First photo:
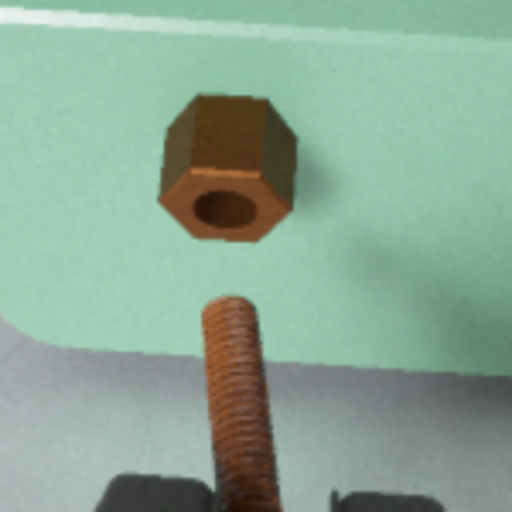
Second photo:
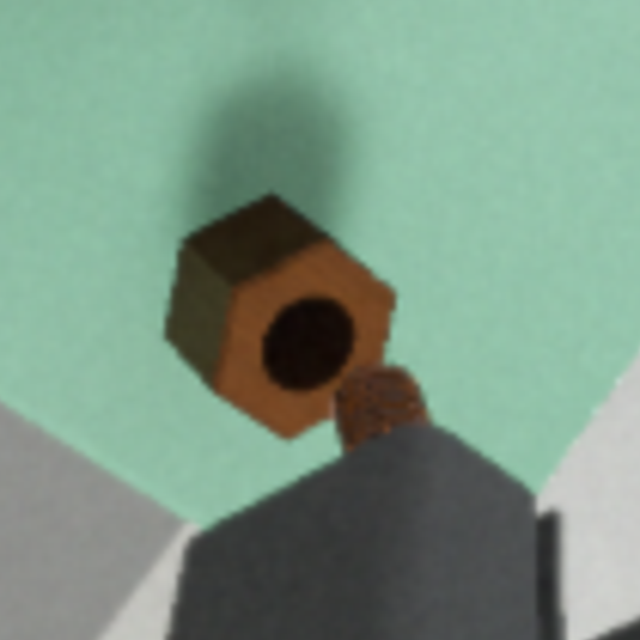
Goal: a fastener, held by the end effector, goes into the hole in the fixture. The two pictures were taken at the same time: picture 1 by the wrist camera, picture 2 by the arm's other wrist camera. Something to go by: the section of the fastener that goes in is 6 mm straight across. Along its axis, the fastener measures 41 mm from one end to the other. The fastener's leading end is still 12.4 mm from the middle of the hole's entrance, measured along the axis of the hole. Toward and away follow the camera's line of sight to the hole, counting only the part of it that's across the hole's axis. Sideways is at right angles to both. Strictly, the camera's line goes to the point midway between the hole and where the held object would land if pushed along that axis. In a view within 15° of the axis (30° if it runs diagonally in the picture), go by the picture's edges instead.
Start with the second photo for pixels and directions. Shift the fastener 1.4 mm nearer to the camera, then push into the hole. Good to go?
No. That move goes the wrong way. Swing the fastener's back end 15° toward the top of the picture and 7° further from the camera, pivoting on its tip. Shift the fastener 1.4 mm further from the camera. Then guide it straight in.
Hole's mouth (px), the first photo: (225, 210)
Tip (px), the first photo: (229, 313)
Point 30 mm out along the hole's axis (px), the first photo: (202, 469)
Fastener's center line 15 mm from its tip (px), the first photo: (241, 427)
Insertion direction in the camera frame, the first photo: [0.06, -0.89, 0.44]
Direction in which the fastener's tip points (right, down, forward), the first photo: [-0.09, -0.76, 0.64]
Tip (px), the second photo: (376, 401)
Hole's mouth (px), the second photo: (308, 343)
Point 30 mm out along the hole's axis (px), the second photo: (516, 545)
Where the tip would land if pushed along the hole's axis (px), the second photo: (300, 327)
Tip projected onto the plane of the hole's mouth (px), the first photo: (237, 213)

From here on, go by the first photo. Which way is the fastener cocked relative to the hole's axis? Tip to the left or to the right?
Left

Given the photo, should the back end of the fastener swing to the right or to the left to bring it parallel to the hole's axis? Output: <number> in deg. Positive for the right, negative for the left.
-8
